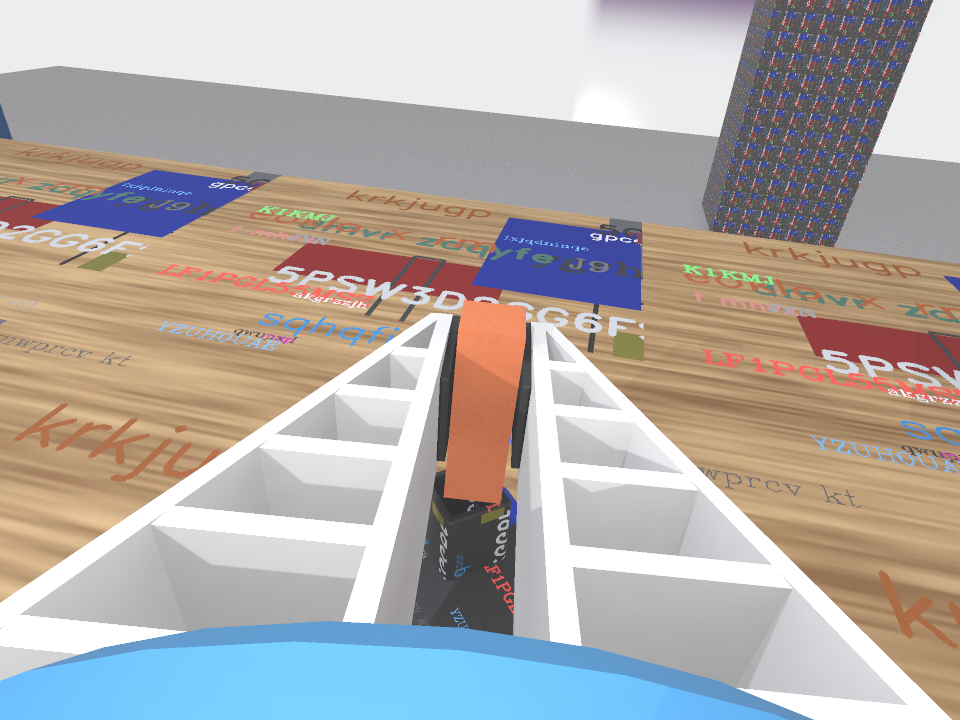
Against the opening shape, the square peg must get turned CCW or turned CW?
CCW
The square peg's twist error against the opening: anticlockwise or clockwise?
The twist error is clockwise.
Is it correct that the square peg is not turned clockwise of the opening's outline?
No
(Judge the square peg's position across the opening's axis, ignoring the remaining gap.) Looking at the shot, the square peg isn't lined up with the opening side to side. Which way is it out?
Right
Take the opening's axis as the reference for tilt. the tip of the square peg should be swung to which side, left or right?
right
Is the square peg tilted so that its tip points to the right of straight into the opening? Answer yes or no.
no
